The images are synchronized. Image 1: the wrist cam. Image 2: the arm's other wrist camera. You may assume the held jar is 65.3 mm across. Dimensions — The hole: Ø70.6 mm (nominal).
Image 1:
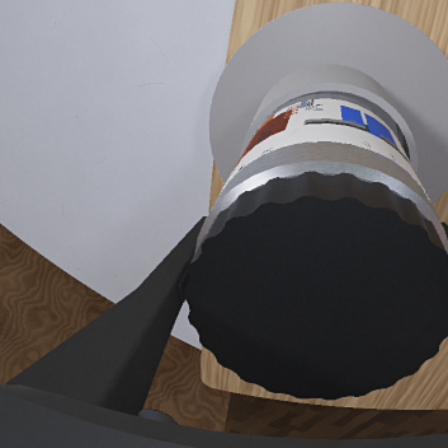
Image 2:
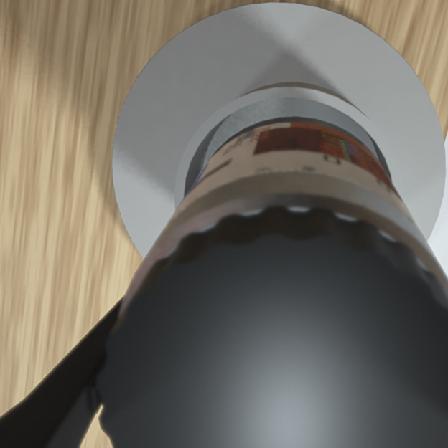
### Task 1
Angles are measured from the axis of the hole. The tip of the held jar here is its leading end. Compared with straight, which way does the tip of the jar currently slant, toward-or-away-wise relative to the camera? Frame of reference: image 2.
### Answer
Toward the camera
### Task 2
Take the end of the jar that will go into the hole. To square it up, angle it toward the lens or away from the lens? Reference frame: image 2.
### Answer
Away from the lens
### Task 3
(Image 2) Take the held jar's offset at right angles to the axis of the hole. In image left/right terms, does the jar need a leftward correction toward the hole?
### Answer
Yes
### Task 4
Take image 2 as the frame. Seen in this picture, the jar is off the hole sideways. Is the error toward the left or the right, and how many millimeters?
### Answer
Toward the right, 2.1 mm
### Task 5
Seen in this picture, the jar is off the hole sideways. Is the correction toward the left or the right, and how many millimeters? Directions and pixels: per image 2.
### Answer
Toward the left, 2.1 mm
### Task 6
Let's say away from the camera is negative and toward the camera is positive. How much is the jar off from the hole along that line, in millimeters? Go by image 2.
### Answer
-2.2 mm
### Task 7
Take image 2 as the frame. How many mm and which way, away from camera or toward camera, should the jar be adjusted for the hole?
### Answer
2.2 mm toward the camera.
